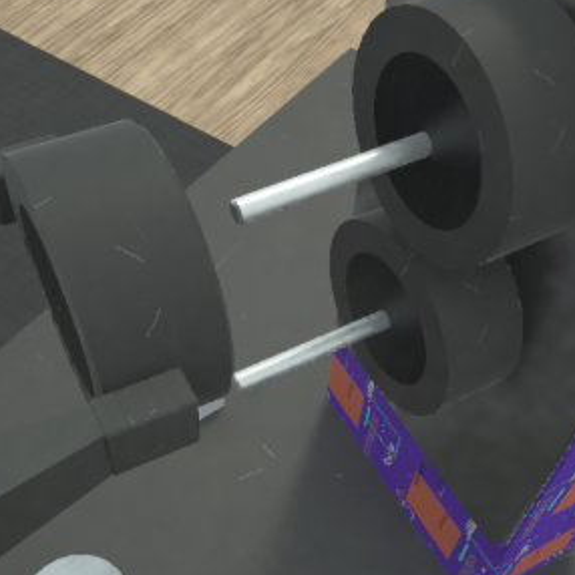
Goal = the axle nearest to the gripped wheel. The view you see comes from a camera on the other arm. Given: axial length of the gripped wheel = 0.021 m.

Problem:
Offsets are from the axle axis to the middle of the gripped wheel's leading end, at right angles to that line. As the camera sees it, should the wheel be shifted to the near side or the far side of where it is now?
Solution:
the near side
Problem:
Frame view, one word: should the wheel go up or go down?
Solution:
up
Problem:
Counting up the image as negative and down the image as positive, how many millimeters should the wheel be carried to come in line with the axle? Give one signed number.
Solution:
-4.2 mm
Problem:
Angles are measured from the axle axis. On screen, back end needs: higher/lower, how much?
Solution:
Lower, 1.5°
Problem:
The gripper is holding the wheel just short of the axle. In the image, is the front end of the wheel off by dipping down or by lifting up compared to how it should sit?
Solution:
down
